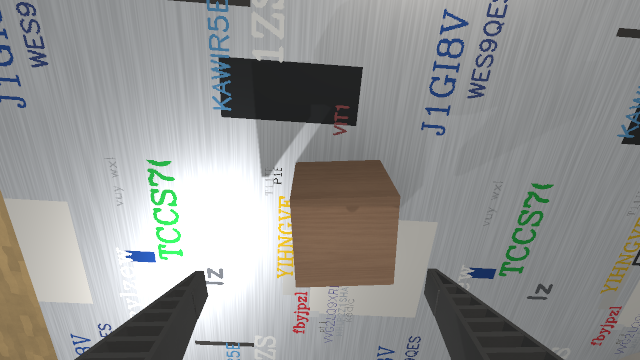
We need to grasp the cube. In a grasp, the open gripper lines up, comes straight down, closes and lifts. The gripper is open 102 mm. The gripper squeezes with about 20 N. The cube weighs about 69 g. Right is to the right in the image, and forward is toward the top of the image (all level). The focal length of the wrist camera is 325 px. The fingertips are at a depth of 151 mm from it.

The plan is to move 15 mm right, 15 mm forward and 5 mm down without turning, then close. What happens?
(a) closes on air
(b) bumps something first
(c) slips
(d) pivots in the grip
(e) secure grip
a
